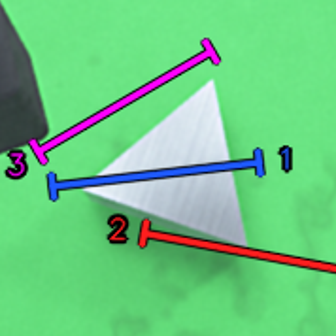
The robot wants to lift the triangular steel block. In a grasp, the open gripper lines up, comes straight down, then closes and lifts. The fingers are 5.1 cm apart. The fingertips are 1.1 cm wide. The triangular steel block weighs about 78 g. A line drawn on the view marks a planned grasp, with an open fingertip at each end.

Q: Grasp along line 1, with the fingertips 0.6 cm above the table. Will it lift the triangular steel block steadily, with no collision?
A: Yes.
